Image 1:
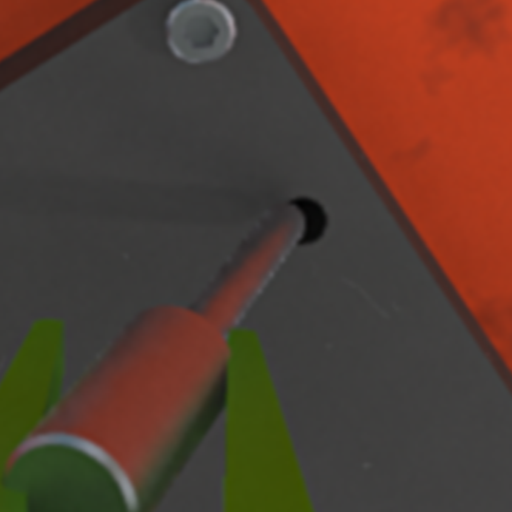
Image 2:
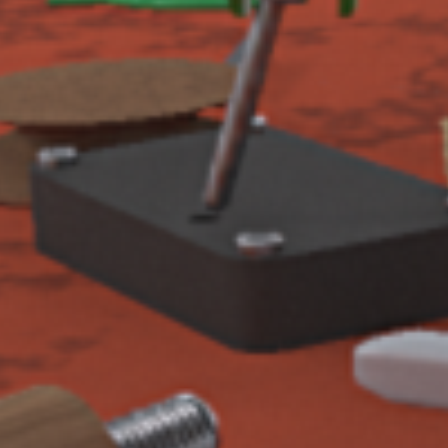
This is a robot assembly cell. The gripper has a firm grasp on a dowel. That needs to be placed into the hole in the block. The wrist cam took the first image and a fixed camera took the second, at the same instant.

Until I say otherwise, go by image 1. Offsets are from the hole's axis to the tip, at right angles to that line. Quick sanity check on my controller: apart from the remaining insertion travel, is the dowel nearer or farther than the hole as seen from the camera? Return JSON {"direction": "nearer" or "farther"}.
{"direction": "nearer"}
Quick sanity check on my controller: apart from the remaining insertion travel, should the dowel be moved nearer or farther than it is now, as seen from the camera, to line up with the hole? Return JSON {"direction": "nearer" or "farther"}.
{"direction": "farther"}
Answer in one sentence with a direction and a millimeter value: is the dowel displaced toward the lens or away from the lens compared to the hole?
It is displaced 1 mm toward the lens.
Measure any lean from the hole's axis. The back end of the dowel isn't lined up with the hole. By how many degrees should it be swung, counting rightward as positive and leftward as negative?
+19°
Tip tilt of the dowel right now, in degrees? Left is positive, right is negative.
-19°
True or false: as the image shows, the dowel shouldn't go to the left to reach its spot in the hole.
True
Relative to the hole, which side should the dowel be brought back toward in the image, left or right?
Right
